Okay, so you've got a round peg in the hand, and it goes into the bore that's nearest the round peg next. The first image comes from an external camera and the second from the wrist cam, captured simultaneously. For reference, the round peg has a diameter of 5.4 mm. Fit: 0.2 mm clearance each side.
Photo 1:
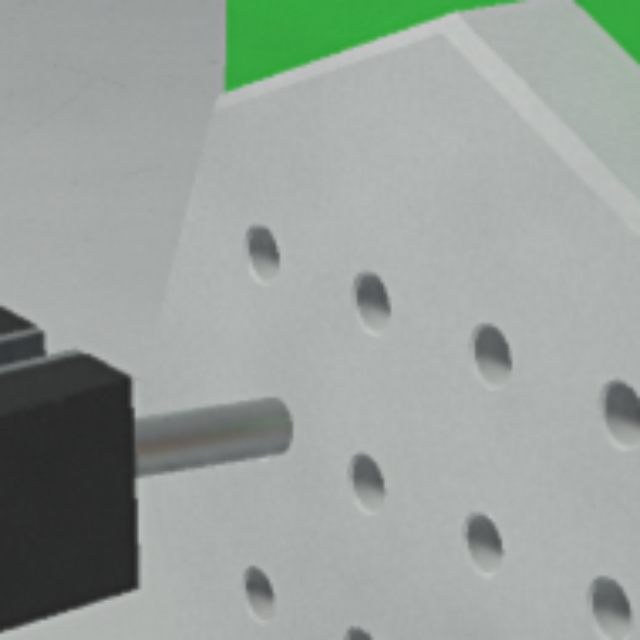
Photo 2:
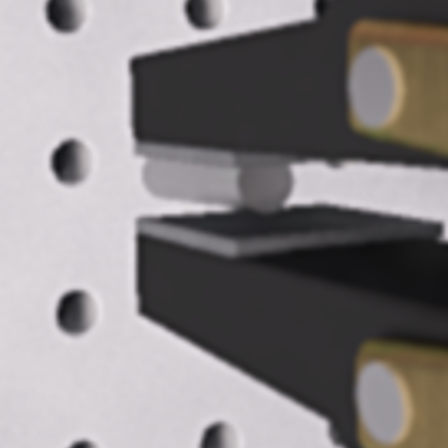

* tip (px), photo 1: (275, 425)
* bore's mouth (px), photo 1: (489, 356)
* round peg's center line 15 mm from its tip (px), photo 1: (140, 447)
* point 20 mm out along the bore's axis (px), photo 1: (317, 396)
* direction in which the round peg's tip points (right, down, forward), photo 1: [0.82, -0.18, 0.55]
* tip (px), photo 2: (164, 174)
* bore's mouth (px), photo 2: (73, 161)
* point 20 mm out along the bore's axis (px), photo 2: (131, 169)
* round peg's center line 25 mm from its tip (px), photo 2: (252, 180)
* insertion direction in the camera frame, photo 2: [-0.33, 0.01, 0.95]
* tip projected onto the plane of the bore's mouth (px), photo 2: (89, 164)
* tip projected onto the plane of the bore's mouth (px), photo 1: (485, 377)

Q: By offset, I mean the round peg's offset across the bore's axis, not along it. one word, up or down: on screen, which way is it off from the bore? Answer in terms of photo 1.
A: down

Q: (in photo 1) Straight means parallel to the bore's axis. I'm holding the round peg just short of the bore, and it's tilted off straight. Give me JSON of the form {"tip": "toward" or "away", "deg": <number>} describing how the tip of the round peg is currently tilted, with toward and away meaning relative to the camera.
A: {"tip": "away", "deg": 3.7}

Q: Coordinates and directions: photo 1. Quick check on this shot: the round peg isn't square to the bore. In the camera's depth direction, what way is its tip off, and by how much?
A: Away from the camera, 3.7°

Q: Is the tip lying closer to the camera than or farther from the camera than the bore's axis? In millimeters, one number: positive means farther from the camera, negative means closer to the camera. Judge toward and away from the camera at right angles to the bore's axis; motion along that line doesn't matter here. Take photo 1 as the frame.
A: +1

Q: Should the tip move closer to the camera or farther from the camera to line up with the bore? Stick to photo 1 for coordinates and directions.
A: closer

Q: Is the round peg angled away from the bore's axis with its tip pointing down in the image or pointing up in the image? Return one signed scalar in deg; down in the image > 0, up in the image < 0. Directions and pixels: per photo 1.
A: +3.3

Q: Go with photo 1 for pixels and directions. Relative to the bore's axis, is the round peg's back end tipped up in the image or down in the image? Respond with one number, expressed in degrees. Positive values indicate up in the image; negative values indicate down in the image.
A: +3.3
